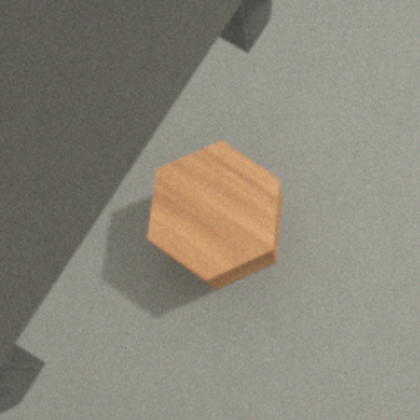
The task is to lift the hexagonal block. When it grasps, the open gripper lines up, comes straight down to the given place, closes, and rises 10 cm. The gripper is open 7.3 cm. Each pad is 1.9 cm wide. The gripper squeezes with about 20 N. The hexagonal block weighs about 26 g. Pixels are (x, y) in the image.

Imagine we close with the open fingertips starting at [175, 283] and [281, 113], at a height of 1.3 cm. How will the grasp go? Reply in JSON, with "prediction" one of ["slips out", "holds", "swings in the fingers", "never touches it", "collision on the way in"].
{"prediction": "holds"}
